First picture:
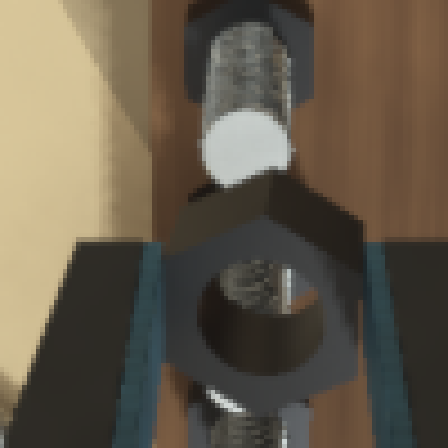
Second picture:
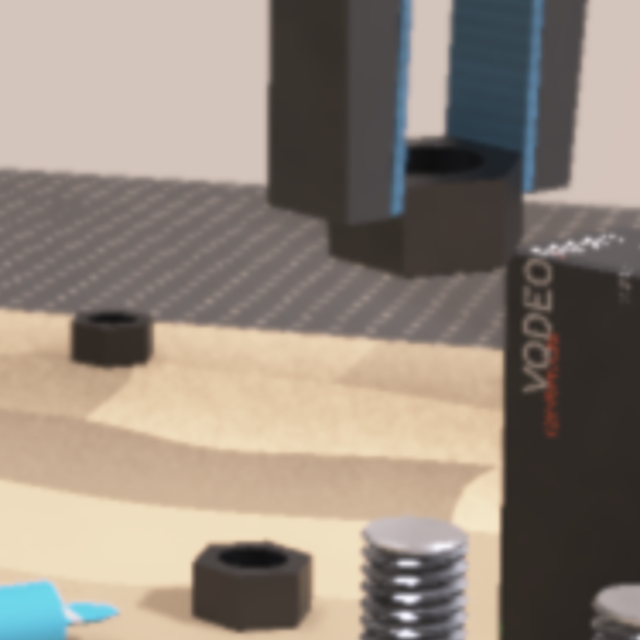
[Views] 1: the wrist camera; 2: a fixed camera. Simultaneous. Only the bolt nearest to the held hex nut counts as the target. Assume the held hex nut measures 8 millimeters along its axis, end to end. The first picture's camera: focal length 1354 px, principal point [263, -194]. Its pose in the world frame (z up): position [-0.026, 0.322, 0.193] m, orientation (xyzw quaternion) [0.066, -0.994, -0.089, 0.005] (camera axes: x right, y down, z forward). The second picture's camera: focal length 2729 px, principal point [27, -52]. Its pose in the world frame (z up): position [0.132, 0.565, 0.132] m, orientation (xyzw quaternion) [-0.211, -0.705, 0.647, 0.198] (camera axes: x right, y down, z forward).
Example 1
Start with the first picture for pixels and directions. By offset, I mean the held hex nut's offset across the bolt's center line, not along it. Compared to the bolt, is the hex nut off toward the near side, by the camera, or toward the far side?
Toward the near side, 1.4 mm.
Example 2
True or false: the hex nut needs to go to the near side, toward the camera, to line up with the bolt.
False
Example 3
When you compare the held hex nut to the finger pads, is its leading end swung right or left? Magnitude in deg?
6° right
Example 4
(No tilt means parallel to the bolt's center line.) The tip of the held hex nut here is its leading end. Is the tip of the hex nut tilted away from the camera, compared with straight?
No
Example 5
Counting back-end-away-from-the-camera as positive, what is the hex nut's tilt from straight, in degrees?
3 degrees
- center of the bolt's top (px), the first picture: [246, 150]
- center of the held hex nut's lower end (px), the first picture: [271, 261]
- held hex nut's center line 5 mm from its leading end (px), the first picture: [265, 294]
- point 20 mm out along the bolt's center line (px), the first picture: [243, 245]
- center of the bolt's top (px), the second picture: [414, 530]
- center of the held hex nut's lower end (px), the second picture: [426, 250]
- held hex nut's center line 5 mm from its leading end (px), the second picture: [426, 197]
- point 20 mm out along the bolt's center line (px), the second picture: [419, 314]
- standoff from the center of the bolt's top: 25.4 mm
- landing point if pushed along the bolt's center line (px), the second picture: [421, 522]
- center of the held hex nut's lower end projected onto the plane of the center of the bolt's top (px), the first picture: [270, 138]
